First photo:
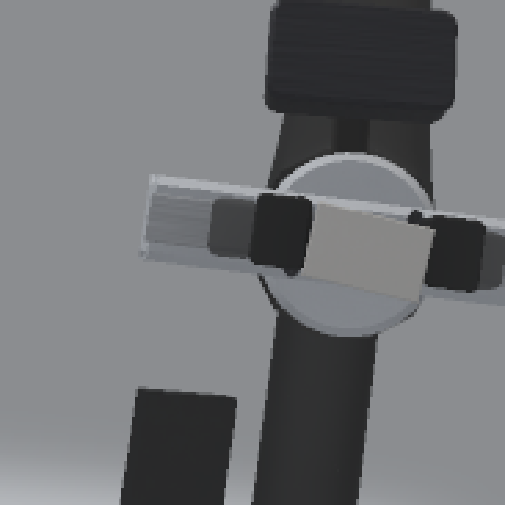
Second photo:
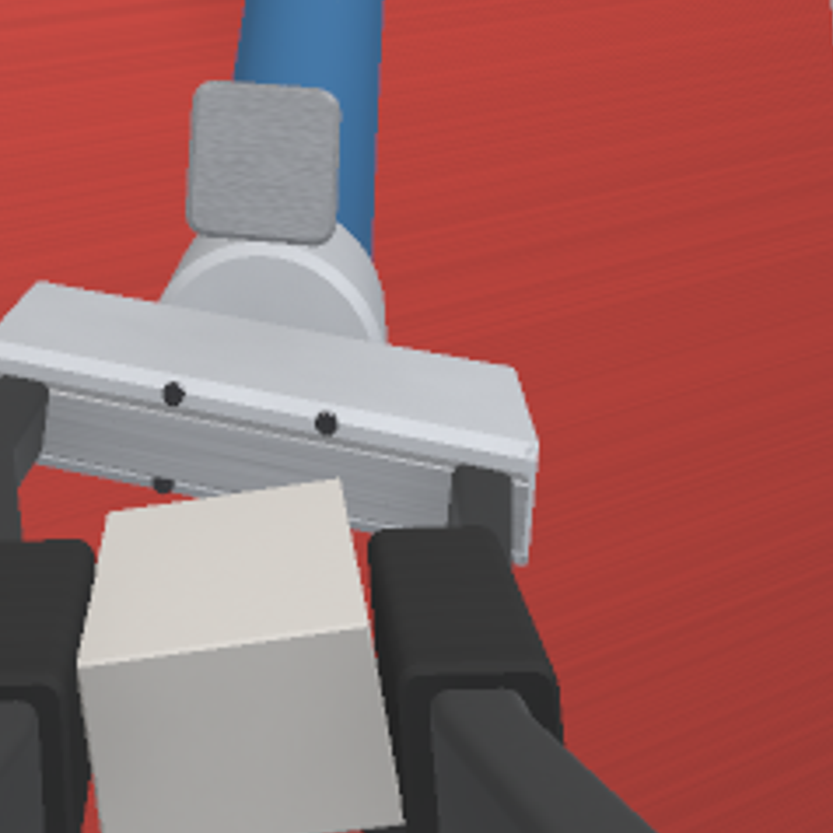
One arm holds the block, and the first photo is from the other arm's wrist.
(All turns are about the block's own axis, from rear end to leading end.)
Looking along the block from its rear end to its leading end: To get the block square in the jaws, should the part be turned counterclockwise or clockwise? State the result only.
clockwise
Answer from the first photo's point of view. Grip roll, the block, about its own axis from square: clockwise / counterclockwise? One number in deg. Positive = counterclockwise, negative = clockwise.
-6.0
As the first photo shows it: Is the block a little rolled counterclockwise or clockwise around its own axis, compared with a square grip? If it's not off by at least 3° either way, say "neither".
clockwise
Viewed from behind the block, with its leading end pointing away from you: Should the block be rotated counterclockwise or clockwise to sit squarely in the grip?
clockwise
